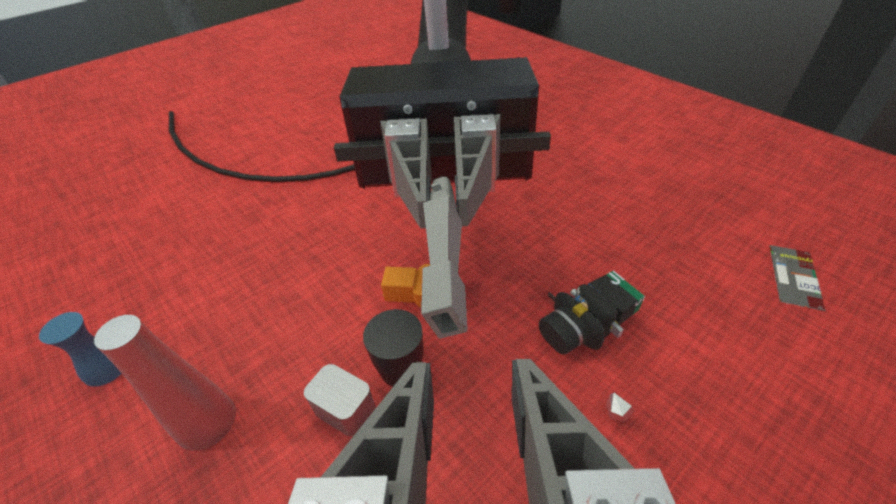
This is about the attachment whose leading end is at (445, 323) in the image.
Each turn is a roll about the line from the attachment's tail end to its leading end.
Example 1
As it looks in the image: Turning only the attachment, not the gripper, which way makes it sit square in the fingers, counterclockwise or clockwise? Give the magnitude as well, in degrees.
Clockwise, 19 degrees
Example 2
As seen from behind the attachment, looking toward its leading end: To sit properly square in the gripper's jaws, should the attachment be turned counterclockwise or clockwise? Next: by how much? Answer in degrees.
Counterclockwise, 19 degrees
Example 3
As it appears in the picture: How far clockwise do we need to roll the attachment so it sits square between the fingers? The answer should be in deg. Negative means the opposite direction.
19
